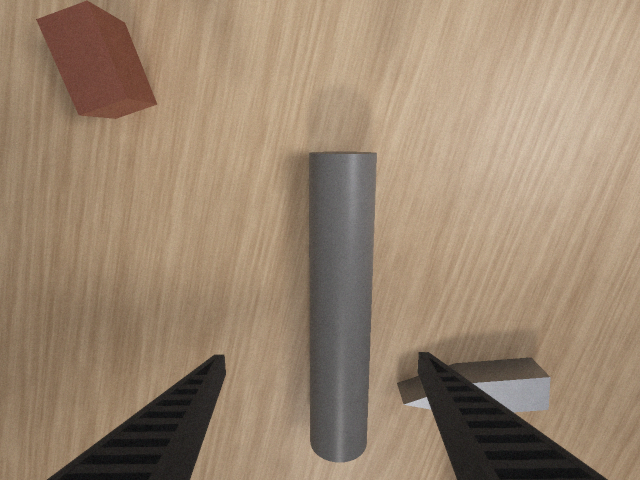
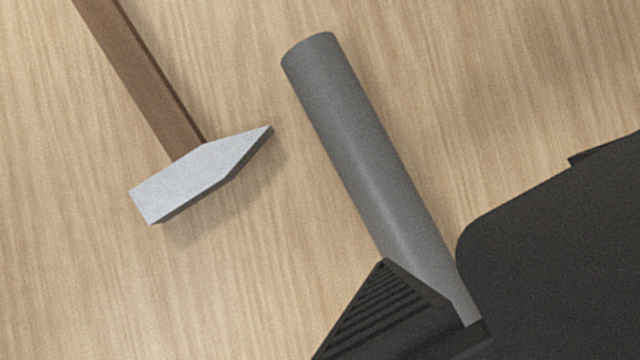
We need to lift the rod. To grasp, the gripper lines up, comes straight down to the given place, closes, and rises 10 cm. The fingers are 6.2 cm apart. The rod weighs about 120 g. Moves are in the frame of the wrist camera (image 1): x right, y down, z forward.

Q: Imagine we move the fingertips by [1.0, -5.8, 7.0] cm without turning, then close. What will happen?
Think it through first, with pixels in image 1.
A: Open fingertips: [277, 202] and [403, 201]
Their height above the table: 1.7 cm
Way in: clear.
The fingers overlap it by 1.6 cm from their tips.
Width at the pads: 3.2 cm
Once gripped, the pads press on it about 5° from head-on.
Weight: about 120 g
Center of mass: [340, 310], 5.8 cm horizontally from the middle of where it's gripped
The pads can hold that.
Answer: It's held firmly, and lifts cleanly.
